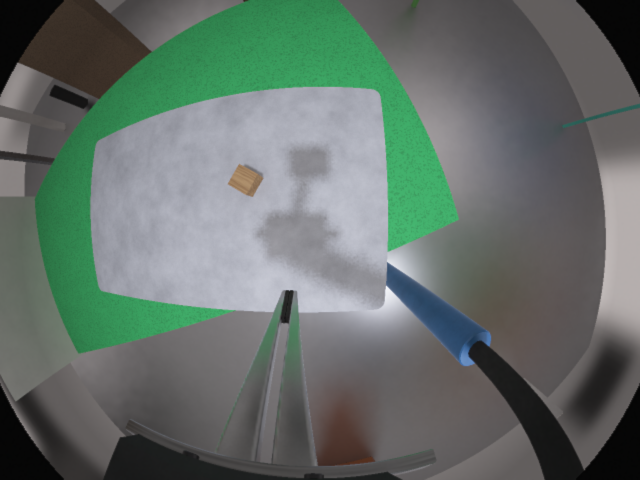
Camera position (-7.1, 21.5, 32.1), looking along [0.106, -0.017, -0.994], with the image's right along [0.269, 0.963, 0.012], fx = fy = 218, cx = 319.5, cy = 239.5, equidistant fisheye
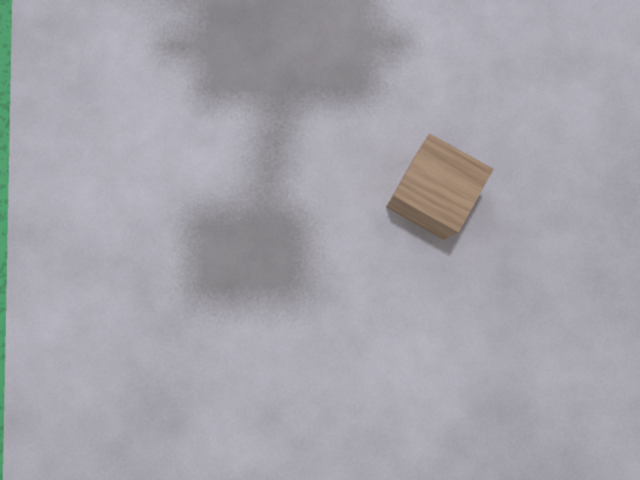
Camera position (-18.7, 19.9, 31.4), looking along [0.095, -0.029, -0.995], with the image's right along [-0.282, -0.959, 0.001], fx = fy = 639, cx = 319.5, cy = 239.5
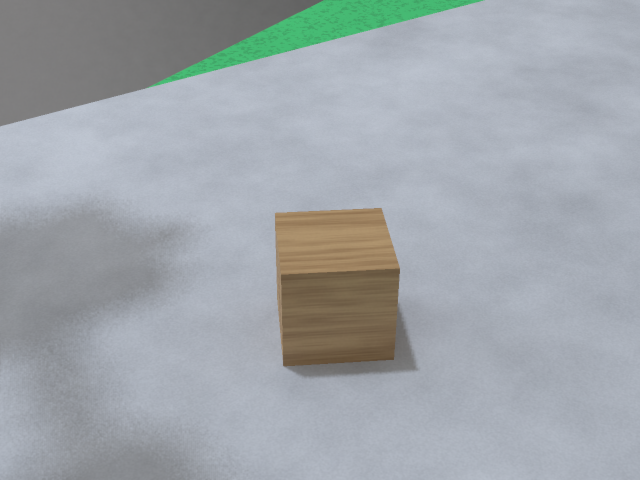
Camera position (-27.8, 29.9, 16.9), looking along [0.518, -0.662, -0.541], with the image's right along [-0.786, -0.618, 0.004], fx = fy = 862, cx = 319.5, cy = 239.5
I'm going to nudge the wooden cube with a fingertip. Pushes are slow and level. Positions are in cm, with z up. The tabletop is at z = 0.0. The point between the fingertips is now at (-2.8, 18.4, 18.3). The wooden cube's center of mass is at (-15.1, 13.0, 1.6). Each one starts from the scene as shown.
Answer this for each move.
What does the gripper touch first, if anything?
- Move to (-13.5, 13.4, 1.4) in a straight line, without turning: The wooden cube
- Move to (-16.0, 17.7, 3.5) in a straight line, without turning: Nothing
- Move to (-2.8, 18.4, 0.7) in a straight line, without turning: Nothing
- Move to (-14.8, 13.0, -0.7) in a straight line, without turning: The wooden cube
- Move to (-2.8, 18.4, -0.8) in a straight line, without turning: The table
